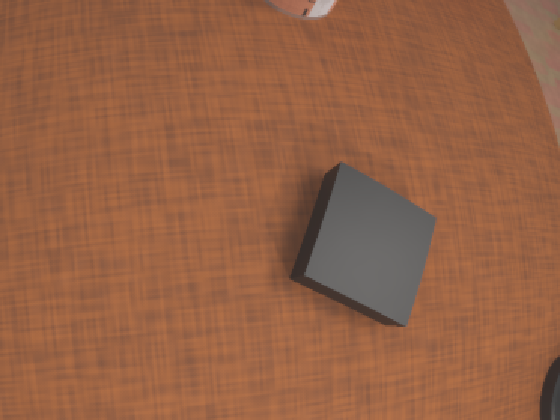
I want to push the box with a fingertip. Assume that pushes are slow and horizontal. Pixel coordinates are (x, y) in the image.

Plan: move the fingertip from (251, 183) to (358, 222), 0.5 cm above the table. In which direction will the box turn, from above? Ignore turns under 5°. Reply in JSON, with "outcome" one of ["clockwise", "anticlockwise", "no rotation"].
{"outcome": "clockwise"}
